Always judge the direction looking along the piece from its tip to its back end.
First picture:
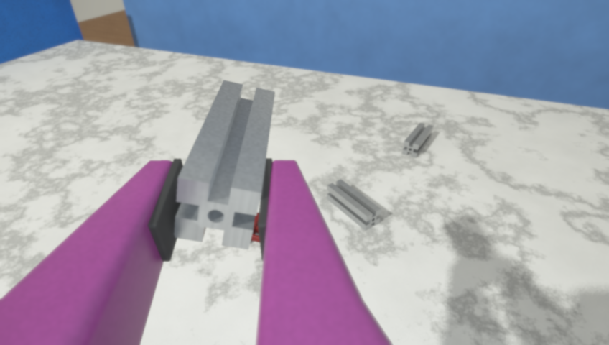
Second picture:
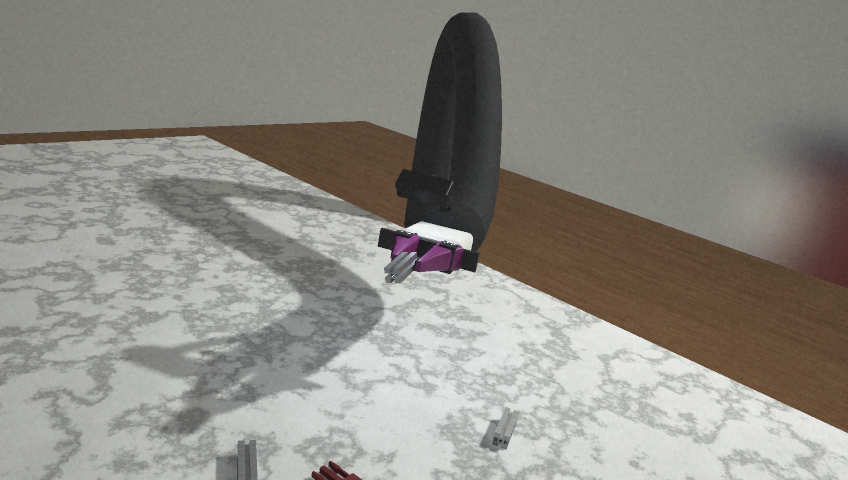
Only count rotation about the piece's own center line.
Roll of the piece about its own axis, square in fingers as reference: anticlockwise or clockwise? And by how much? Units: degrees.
Anticlockwise, 13 degrees
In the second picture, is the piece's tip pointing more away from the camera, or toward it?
Toward
